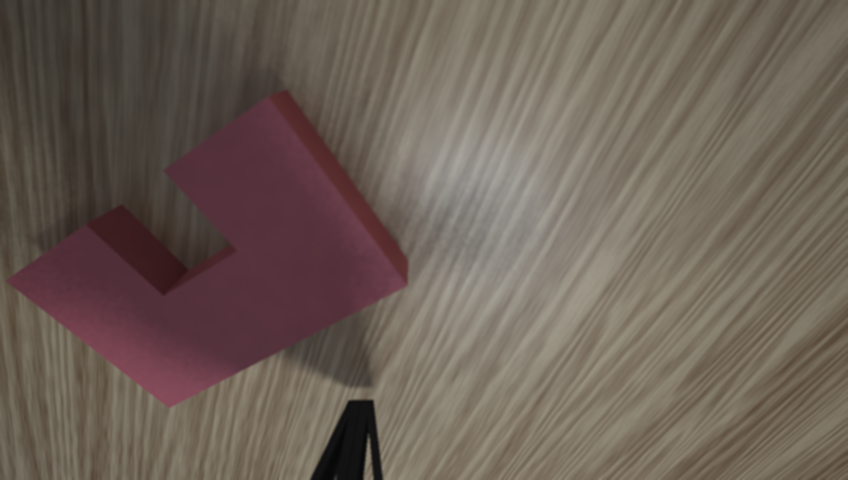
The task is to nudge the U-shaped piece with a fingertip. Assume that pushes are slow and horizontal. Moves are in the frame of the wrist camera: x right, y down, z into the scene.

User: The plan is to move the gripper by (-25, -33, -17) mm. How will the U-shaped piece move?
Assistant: It slides along with almost no turn.

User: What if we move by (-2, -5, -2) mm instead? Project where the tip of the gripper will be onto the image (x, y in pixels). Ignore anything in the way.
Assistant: (355, 392)
